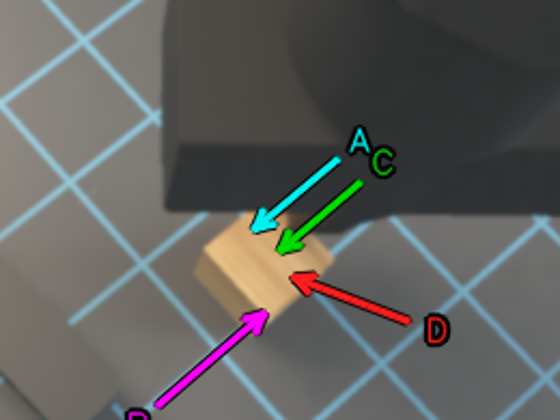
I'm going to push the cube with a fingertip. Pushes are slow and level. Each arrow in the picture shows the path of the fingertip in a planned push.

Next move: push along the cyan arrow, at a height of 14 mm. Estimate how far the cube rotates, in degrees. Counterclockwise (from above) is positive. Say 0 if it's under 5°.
44
